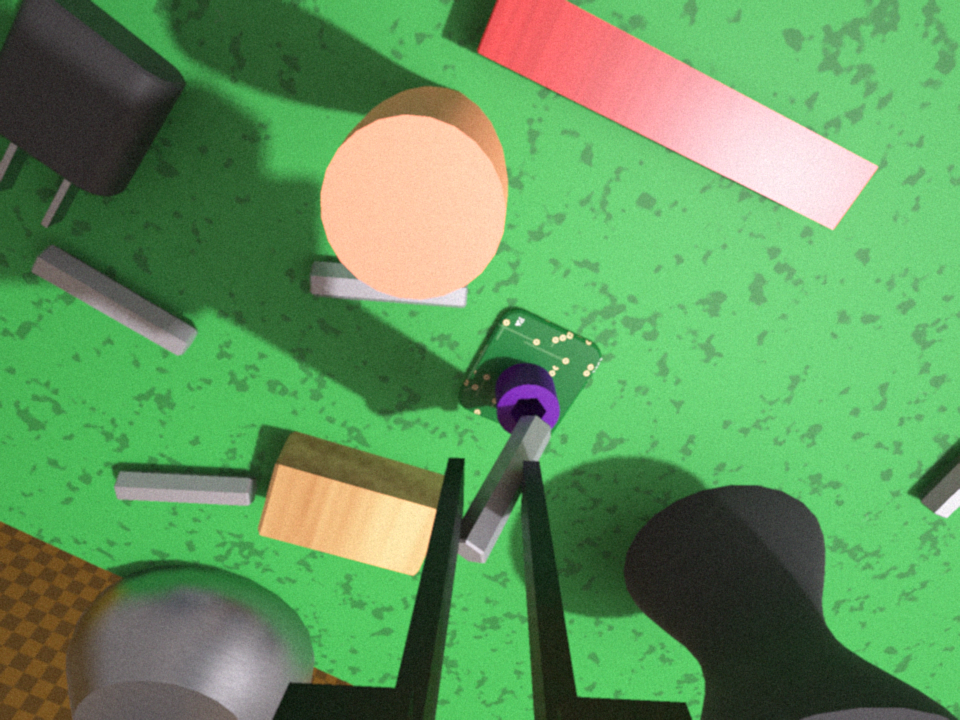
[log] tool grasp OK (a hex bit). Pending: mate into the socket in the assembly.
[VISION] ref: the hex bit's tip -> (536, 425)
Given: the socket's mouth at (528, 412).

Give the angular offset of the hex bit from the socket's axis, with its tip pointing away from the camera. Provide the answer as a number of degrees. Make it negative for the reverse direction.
-14
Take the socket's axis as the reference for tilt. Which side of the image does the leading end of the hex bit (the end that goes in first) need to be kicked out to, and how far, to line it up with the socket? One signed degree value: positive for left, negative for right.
30°
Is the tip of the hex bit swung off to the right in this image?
Yes.
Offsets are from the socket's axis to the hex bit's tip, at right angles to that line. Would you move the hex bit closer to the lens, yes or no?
Yes
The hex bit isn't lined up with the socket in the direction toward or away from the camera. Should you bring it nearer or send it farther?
Nearer
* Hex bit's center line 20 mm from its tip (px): (505, 482)
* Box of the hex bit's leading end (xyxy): [524, 415, 549, 435]
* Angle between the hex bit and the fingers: 41°
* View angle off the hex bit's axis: 55°
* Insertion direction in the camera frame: [-0.01, -0.46, 0.89]
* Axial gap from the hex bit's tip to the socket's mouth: 3.3 mm
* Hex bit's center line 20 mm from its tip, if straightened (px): (543, 471)
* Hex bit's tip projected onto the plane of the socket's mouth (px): (535, 419)
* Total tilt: 33°
